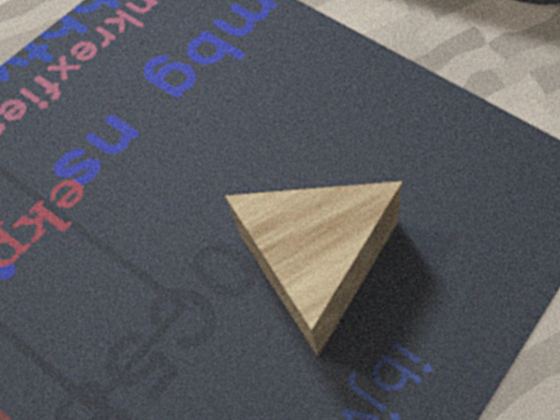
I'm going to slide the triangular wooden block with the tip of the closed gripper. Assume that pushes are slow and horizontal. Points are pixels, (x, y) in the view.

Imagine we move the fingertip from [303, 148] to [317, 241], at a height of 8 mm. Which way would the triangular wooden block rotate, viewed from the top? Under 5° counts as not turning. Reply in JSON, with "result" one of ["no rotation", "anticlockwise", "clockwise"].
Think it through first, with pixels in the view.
In the view, it goes mostly down.
The center of mass is at [316, 251]. Projected to the push's height, it's at [317, 257].
The push's line passes through the center of mass.
Pushing down, through the center of mass, slides it with almost no turn.
Answer: {"result": "no rotation"}
